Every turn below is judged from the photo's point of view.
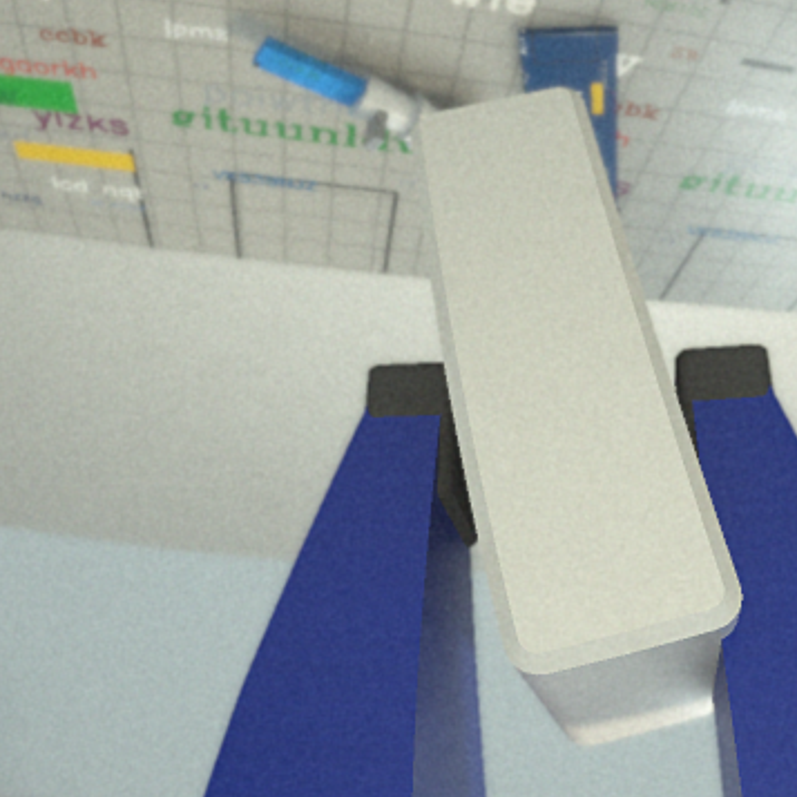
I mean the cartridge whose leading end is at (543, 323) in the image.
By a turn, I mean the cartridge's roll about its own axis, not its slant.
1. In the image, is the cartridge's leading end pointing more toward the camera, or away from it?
toward

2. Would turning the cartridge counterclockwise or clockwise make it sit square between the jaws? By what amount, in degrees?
clockwise, 12 deg
